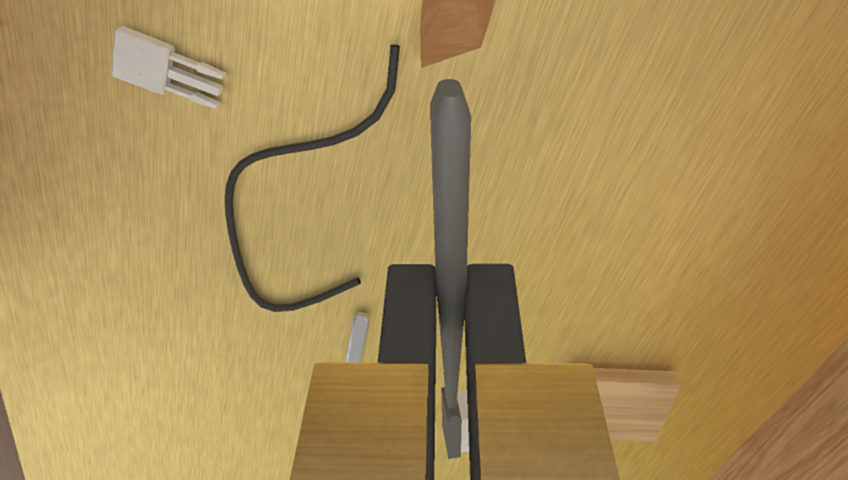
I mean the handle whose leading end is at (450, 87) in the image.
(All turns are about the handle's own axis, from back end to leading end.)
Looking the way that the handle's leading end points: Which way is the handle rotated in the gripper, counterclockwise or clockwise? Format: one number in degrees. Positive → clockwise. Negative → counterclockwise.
10
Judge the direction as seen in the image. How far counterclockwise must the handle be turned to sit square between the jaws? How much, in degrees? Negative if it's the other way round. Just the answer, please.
-10
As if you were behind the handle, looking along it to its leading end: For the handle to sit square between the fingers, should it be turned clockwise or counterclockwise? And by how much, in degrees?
counterclockwise, 10°
